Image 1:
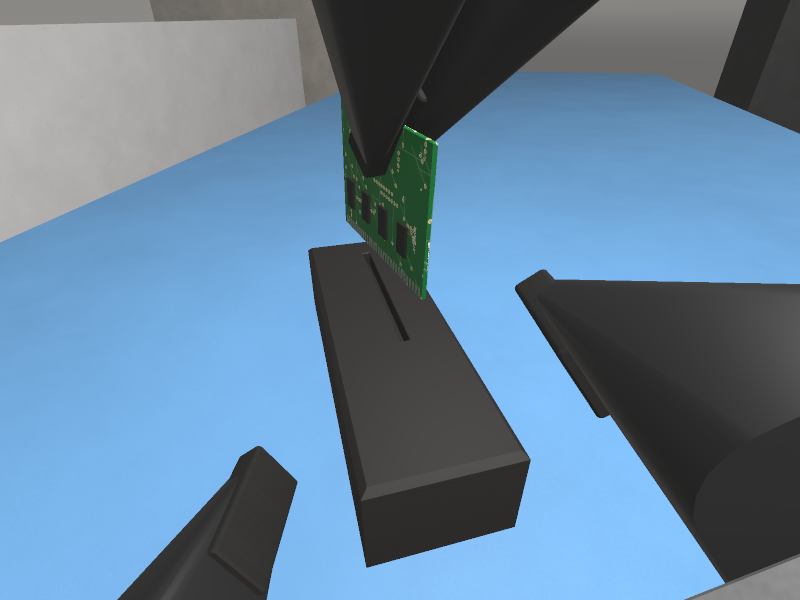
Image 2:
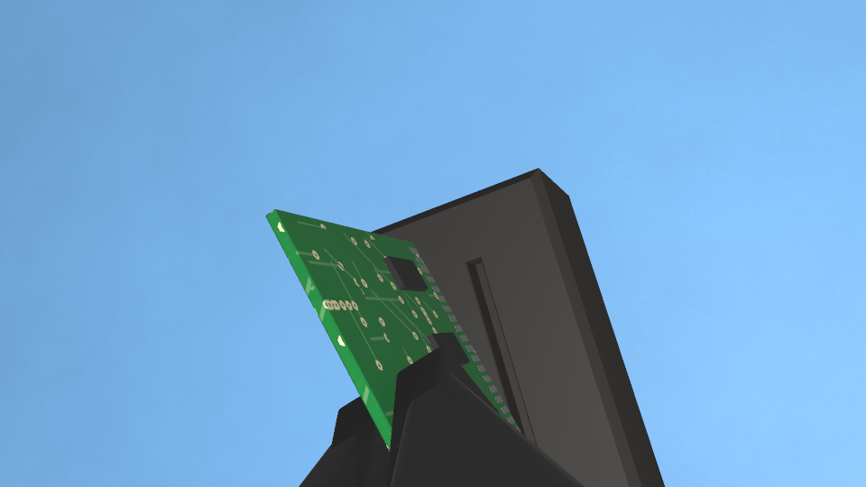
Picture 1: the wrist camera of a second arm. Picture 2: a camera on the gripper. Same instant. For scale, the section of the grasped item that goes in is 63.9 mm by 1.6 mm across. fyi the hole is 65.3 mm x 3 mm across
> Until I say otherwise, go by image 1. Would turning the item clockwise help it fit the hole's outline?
Yes.
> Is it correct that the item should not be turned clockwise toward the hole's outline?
No
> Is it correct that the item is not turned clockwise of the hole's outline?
Yes
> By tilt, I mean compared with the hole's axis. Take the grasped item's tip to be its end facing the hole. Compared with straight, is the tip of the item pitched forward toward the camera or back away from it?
The tip is pitched back away from the camera.
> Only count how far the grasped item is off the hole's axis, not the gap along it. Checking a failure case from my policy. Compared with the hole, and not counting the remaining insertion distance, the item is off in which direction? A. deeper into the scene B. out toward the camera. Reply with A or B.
A
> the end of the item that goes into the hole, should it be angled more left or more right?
right
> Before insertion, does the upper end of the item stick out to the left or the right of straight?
right
